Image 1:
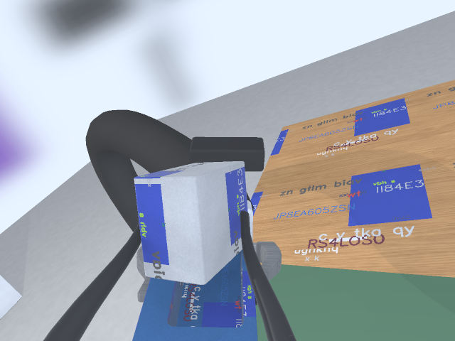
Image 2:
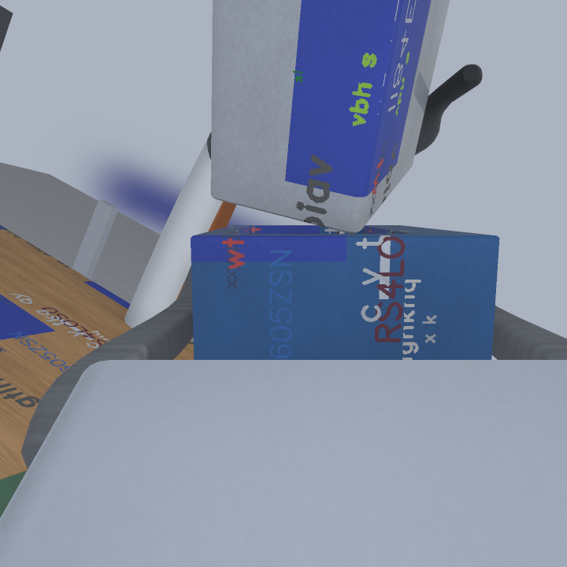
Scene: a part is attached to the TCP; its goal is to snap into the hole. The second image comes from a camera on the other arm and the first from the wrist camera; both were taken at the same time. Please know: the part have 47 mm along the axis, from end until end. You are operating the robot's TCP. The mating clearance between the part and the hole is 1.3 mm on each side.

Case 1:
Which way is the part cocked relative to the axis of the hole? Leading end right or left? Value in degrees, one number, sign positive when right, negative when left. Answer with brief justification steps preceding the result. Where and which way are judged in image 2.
Leading end at (325, 179)
30 mm back along its center line: (343, 41)
If it were straight, that would be at (326, 48)
The difference has a component of 15.4 px right
At about 4.54 px/mm, that's 15.4 / 4.54 = 3.4 mm
Its tail end leans asin(3.4 / 30) = 7° that way, so its leading end points left
Final answer: -7

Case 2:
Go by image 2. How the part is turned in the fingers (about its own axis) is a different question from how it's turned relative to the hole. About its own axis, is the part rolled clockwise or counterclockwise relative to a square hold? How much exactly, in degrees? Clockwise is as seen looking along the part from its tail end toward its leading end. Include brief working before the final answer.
Across its leading end, its midline runs from (266, 166) to (388, 193)
Square in the fingers, that would run from (260, 174) to (388, 184)
So it's rolled about 26° clockwise
Final answer: Clockwise, 26 degrees

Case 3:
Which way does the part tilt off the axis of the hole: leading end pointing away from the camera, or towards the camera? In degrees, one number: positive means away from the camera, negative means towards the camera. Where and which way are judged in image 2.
22

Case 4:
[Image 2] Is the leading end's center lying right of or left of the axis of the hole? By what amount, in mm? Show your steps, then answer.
Leading end at (325, 179), hole at (311, 228)
Gap along the axis ≈ 11.9 mm
Pushed straight in, it lands at (324, 229)
Its miss has a component of 12.9 px right
Scale that way ≈ 4.04 px/mm
Offset = 12.9 / 4.04 = 3.2 mm
Final answer: Right, 3.2 mm

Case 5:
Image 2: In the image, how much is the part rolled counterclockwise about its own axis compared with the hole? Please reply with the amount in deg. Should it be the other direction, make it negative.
-23

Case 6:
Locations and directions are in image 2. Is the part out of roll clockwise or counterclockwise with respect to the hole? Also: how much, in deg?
Clockwise, 23 degrees
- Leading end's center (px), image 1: (203, 257)
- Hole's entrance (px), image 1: (209, 277)
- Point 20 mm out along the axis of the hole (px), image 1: (208, 248)
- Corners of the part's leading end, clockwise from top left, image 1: (144, 276), (202, 238), (250, 241), (204, 285)
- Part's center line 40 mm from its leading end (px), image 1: (195, 181)
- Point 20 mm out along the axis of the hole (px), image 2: (312, 146)
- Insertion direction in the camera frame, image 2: [0.00, 0.99, 0.15]
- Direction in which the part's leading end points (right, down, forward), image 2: [-0.09, 0.86, 0.51]
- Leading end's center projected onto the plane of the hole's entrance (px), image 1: (203, 273)
